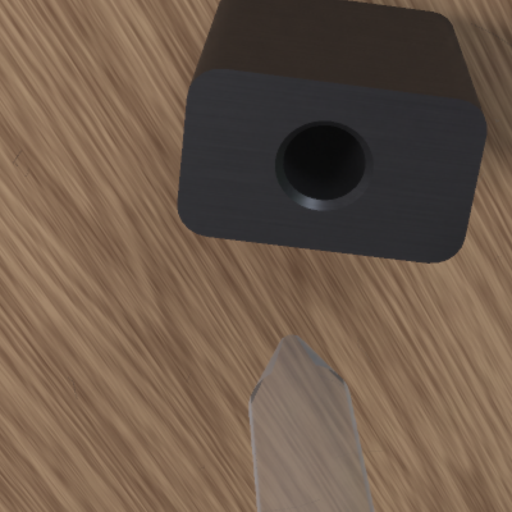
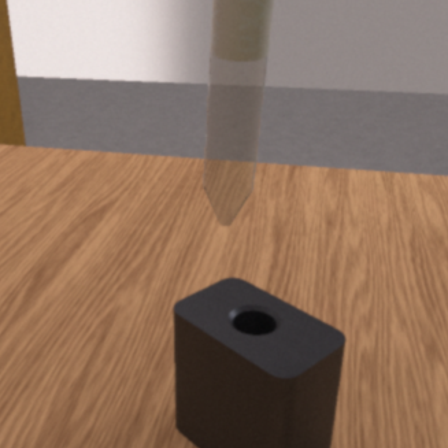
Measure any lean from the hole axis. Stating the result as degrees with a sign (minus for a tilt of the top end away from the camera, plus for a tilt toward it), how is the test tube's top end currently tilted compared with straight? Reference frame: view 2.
+9°

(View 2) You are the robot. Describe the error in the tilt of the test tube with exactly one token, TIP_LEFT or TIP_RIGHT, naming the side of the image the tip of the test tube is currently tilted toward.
TIP_LEFT

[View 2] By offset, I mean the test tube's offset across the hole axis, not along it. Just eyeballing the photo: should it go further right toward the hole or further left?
It should go further right.

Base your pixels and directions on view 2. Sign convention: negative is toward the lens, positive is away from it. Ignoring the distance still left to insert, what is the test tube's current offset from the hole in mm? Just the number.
-7.3

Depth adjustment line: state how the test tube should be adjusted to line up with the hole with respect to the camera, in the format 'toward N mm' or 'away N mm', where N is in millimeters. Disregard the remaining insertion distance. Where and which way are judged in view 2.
away 7.3 mm

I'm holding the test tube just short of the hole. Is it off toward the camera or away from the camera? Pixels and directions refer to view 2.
It's off toward the camera.
